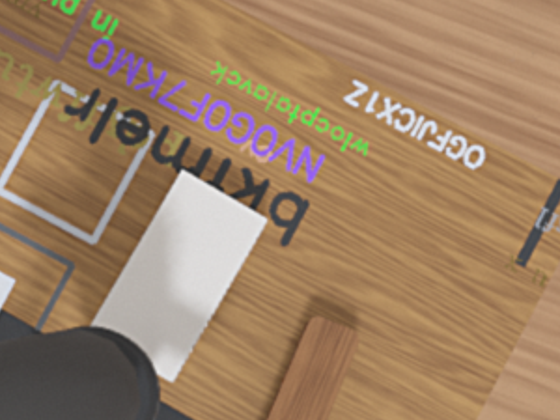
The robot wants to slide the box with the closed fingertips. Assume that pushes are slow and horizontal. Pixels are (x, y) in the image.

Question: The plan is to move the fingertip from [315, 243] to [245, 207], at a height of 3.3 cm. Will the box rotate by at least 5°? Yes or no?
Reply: Yes
